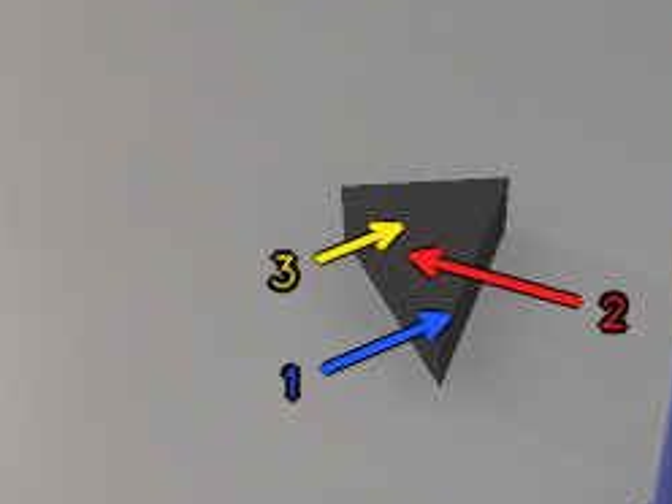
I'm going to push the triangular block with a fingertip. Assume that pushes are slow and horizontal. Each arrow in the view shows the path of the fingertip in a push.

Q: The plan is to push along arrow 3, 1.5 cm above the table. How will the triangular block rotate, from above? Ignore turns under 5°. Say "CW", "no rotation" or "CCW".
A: CW

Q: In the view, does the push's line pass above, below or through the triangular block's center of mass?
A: Above it

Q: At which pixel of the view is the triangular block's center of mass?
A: (430, 257)

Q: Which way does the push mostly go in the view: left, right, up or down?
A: right
